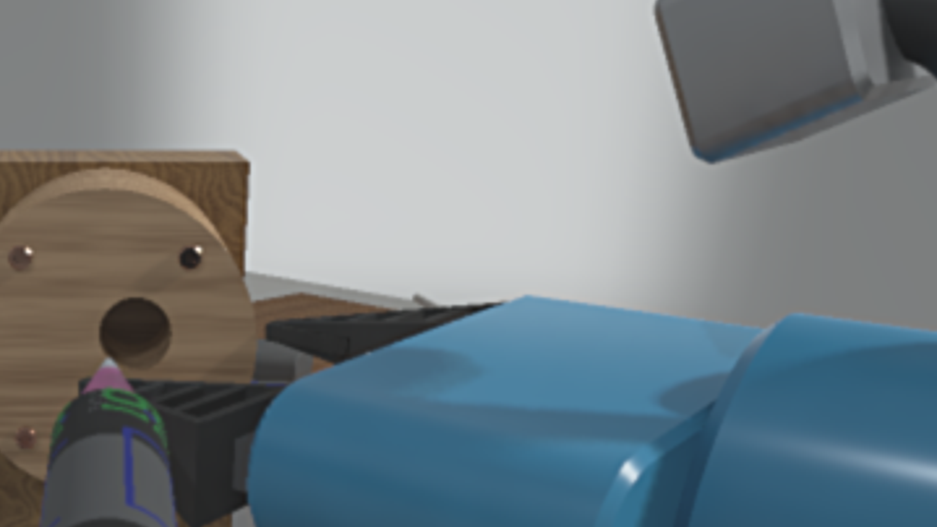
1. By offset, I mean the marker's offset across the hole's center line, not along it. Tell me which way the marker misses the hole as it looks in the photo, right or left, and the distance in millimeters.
Left, 7 millimeters
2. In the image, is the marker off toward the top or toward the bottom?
Top
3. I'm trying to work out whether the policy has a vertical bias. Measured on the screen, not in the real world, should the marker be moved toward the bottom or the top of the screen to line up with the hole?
Bottom
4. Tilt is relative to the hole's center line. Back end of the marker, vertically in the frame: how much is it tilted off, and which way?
3°, down
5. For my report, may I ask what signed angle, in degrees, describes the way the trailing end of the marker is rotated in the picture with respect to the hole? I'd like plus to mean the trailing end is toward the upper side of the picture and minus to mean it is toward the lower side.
-3°
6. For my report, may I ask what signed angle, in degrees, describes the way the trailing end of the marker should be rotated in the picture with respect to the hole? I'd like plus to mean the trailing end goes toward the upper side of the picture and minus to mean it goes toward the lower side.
+3°
